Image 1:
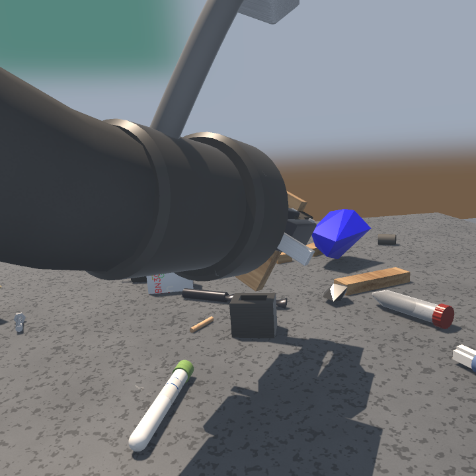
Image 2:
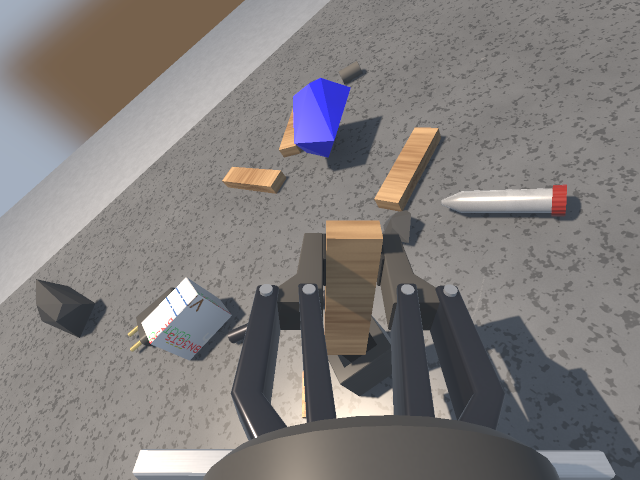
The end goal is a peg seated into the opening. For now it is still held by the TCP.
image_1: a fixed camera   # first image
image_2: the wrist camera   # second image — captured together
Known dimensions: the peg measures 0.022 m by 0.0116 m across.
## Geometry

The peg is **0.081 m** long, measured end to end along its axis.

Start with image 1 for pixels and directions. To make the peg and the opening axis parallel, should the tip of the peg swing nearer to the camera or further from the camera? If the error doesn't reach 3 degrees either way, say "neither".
nearer

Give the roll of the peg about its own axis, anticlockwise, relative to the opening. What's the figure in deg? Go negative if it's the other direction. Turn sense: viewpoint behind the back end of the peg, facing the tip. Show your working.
Across its tip, its midline runs from (238, 276) to (258, 290)
Matched to the opening, that would run from (236, 277) to (260, 289)
So it's rolled about 23° clockwise
=> -23

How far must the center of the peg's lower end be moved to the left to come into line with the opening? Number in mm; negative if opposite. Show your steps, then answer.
Tip at (248, 283), opening at (253, 297)
Gap along the axis ≈ 13.5 mm
Pushed straight in, it lands at (249, 298)
Its miss has a component of 3.5 px to the left
Scale that way ≈ 1.19 px/mm
Offset = 3.5 / 1.19 = 2.9 mm
=> -2.9

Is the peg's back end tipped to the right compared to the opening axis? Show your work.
Tip at (248, 283)
50 mm back along its center line: (275, 230)
If it were straight, that would be at (245, 224)
The difference has a component of 29.8 px to the right
At about 1.25 px/mm, that's 29.8 / 1.25 = 23.8 mm
Its back end leans asin(23.8 / 50) = 28° that way, so its tip points to the left
=> yes

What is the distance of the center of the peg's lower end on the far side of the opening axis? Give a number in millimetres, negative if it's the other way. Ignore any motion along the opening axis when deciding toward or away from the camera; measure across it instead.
-1.9

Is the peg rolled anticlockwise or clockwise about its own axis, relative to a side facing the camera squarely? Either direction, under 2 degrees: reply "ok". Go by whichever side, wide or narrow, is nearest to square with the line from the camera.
clockwise
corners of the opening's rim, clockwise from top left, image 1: (240, 295), (267, 295), (265, 300), (238, 300)
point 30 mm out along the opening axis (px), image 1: (251, 263)
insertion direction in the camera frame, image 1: [0.06, 0.98, 0.21]
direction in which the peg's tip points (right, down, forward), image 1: [-0.42, 0.87, 0.26]
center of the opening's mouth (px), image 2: (355, 347)
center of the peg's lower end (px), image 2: (344, 345)
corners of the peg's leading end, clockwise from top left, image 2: (324, 336), (363, 336), (365, 355), (324, 354)
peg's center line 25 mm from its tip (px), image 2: (346, 317)
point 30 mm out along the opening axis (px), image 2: (334, 328)
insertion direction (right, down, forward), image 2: [0.44, 0.54, 0.72]
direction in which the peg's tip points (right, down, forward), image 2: [0.00, 0.76, 0.65]
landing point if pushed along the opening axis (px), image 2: (353, 353)
